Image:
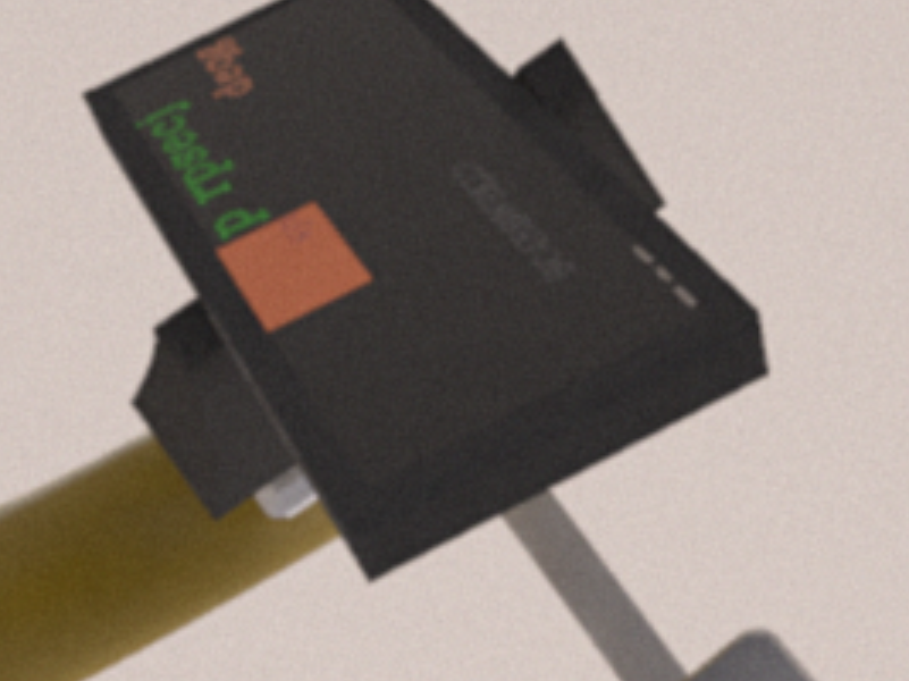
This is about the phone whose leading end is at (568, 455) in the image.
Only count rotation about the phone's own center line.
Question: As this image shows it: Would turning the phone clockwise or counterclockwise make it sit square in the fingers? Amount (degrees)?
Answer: counterclockwise, 10°
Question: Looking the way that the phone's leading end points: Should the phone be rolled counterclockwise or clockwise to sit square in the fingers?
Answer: clockwise
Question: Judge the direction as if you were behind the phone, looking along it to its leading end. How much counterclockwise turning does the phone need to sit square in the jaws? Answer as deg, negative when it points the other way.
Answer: -10
